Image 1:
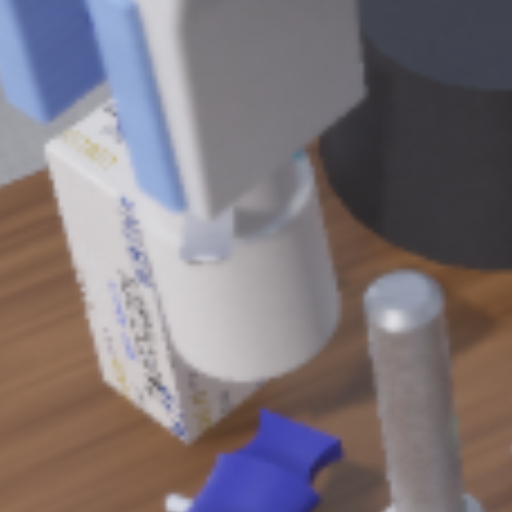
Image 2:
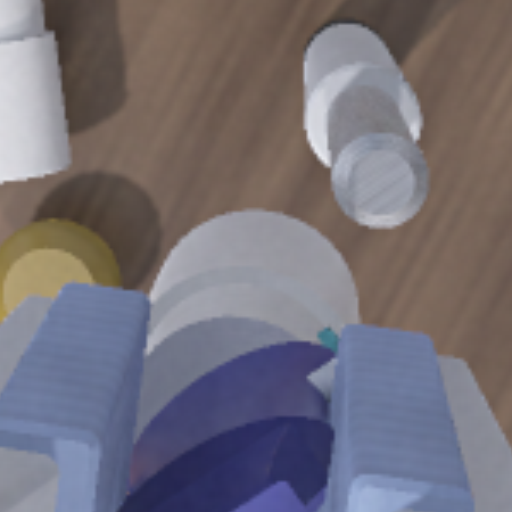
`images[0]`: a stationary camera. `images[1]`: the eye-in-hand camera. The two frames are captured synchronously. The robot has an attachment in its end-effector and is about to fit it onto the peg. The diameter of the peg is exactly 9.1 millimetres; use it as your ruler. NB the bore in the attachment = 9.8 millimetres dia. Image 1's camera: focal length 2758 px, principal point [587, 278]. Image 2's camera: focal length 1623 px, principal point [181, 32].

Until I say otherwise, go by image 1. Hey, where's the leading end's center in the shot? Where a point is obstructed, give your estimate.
[255, 316]
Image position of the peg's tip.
[402, 292]
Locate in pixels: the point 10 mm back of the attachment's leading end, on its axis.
[240, 257]
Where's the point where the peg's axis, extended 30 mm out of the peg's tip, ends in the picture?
[378, 102]
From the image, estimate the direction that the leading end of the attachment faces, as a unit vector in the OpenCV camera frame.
[0.07, 0.66, 0.75]
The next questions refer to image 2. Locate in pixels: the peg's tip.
[381, 182]
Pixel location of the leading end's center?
[255, 310]
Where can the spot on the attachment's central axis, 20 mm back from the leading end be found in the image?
[242, 377]
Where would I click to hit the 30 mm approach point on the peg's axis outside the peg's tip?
[401, 249]
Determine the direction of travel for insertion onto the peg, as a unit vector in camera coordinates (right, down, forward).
[0.07, -0.07, 0.99]
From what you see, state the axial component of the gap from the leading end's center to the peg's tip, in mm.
0.5
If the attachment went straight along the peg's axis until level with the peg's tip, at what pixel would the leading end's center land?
[255, 309]
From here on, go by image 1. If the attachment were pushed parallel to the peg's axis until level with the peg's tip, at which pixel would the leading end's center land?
[255, 319]
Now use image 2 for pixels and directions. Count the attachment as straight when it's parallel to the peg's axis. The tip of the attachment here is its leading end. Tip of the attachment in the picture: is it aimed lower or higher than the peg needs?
higher
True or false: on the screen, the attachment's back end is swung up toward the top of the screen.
False
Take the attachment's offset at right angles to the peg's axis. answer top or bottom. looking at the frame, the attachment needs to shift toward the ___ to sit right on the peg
top
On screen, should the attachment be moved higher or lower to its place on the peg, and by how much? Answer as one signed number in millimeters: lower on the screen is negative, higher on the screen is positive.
+12.2 mm
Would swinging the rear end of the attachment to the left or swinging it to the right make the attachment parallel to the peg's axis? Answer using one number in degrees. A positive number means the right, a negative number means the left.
1
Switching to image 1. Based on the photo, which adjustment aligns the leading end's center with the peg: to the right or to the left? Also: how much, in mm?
16.8 mm right
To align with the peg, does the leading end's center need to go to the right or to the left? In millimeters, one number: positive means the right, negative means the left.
16.8
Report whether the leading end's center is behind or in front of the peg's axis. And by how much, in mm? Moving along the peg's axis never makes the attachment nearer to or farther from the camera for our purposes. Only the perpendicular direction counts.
0.6 mm in front
